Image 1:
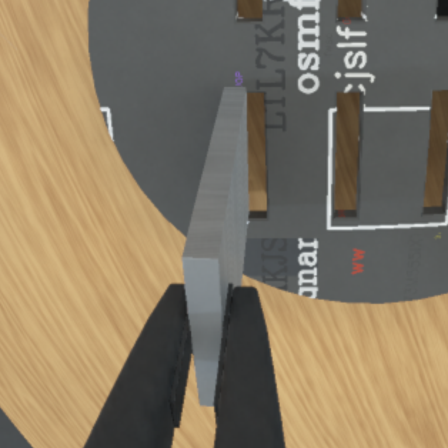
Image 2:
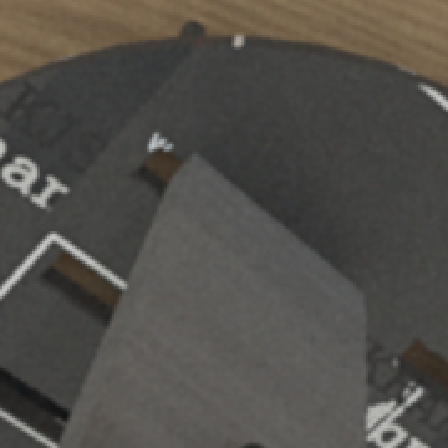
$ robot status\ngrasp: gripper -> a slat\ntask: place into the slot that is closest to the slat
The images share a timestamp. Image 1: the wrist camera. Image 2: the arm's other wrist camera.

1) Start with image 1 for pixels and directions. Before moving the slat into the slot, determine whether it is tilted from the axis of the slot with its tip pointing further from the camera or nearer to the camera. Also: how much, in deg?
nearer, 3.5°
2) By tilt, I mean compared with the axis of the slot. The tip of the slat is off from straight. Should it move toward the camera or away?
away
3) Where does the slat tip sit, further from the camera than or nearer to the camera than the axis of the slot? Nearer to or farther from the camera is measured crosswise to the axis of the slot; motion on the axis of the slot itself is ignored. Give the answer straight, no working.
nearer
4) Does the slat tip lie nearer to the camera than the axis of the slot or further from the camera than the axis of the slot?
nearer
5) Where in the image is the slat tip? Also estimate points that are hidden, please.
(237, 151)
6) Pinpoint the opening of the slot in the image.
(253, 159)
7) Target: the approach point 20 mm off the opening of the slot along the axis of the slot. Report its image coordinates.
(249, 190)
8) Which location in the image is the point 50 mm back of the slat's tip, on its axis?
(220, 255)
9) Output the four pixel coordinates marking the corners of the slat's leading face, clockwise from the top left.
(224, 86), (246, 87), (249, 210), (228, 209)
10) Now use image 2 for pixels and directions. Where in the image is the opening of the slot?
(238, 229)
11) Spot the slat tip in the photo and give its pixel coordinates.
(270, 236)
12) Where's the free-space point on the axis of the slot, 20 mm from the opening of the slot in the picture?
(230, 290)
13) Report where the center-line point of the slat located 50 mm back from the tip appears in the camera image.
(239, 413)
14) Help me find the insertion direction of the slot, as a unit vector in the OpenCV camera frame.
[-0.05, -0.34, 0.94]
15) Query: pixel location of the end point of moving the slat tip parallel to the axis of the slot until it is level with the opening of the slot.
(271, 226)
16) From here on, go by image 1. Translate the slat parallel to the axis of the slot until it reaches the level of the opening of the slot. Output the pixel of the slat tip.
(238, 146)
